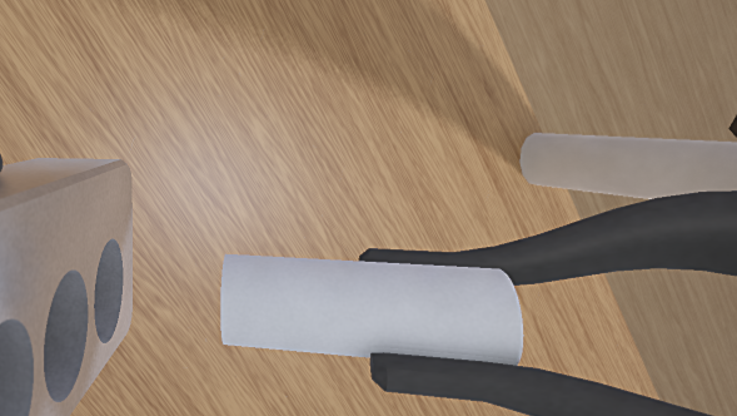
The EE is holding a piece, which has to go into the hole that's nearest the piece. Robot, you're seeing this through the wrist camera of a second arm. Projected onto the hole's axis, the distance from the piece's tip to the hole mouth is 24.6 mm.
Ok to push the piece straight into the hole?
Yes. It's lined up and straight, so push it straight in.
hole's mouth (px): (109, 289)
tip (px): (225, 298)
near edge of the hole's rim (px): (94, 288)
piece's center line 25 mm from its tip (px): (354, 307)
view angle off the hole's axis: 74°
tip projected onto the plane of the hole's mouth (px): (109, 289)
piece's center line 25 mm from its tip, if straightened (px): (354, 307)
